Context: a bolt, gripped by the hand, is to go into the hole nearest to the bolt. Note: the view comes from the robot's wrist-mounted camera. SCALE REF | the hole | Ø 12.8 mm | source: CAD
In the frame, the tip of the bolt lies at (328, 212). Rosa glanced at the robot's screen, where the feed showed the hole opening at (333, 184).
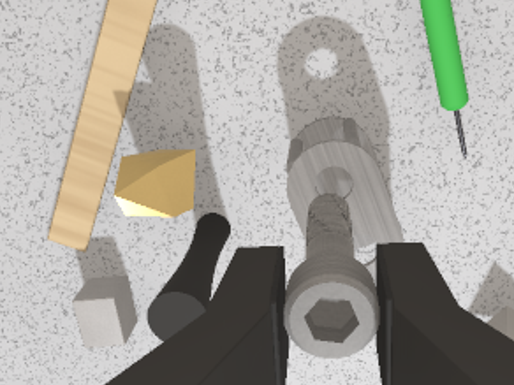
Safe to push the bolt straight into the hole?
Not yet. Shift the bolt 2.0 mm right and 4.5 mm away from the camera. Then slide it straight in.
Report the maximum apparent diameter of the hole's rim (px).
38
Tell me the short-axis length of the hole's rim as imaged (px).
36
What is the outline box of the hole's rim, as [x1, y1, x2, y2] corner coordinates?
[314, 166, 352, 202]
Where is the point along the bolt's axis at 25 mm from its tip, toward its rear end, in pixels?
(329, 246)
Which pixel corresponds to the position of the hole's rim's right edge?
(352, 183)
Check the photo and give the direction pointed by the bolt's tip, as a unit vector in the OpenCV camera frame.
[0.02, -0.38, 0.93]
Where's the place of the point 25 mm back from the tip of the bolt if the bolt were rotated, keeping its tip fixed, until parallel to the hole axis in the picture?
(330, 247)
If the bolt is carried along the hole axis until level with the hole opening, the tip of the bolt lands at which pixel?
(327, 172)
